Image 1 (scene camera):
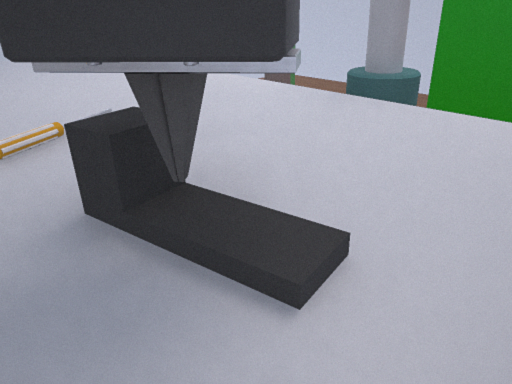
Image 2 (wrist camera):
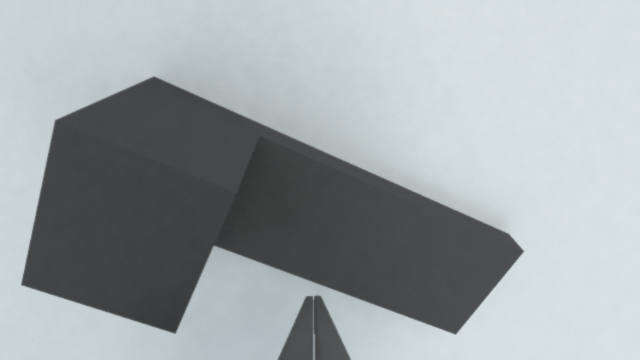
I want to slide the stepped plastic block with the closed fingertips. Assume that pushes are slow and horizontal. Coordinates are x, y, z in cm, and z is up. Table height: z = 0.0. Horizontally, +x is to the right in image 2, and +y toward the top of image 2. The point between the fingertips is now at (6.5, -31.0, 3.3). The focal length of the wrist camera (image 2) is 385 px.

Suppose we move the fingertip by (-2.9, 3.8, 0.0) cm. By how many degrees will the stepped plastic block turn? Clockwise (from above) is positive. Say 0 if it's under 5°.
0
